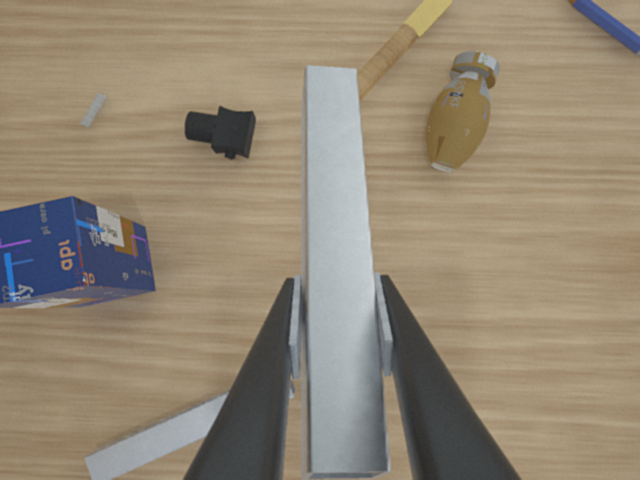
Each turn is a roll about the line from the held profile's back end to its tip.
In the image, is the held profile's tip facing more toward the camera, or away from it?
Away
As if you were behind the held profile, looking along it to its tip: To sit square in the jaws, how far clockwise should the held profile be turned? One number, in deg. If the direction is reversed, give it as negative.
-8
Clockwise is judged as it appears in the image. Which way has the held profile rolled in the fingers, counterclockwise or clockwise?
Clockwise
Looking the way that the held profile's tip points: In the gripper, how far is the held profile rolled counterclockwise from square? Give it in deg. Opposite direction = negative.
-8
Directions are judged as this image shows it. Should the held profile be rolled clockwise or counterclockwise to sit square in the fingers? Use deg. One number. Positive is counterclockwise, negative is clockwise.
8
